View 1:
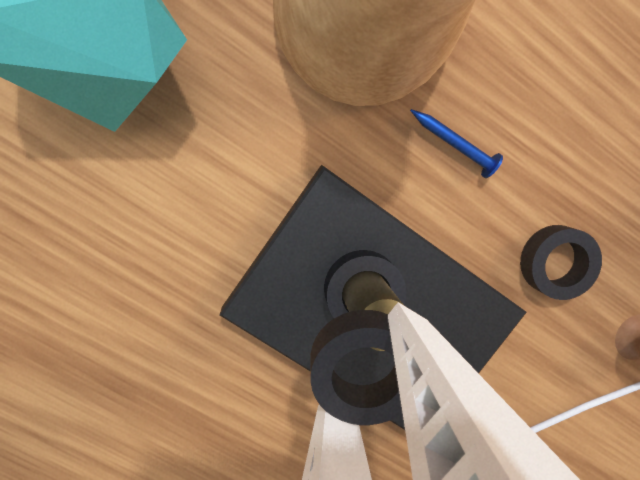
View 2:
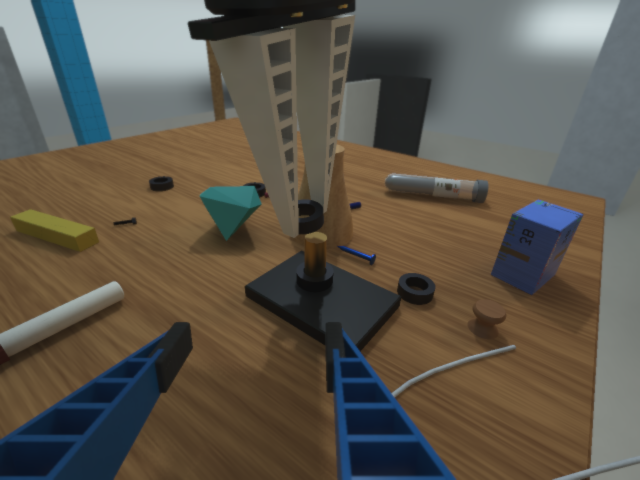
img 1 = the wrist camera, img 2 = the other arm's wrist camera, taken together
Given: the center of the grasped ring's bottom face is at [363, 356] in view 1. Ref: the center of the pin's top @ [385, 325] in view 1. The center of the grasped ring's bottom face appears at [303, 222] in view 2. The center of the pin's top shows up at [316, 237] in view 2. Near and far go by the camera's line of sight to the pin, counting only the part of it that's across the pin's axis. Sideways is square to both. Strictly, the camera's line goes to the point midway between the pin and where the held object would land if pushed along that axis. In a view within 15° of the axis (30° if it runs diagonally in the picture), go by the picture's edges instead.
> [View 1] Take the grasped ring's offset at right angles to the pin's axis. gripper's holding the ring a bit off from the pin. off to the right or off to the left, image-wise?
to the left

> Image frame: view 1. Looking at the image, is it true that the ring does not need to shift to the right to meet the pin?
No

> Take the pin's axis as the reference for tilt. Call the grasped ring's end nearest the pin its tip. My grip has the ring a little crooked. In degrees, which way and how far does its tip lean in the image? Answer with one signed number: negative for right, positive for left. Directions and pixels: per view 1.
-7°

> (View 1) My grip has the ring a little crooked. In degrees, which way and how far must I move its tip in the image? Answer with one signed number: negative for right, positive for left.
7°

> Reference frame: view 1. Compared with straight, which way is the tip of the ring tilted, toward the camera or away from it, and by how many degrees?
Toward the camera, 5°

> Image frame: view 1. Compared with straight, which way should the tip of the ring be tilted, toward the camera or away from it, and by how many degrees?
Away from the camera, 5°
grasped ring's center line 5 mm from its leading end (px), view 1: [365, 367]
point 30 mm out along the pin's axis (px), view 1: [413, 373]
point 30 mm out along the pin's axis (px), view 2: [317, 198]
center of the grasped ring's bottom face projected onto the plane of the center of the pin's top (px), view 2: [303, 239]
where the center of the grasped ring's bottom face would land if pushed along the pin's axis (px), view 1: [355, 337]

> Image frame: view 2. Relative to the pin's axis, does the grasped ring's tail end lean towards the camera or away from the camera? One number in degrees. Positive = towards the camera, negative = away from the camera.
+7

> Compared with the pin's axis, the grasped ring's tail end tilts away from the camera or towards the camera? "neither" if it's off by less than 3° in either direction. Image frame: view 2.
towards

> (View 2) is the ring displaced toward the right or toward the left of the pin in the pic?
toward the left

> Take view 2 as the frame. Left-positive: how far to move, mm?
-9 mm
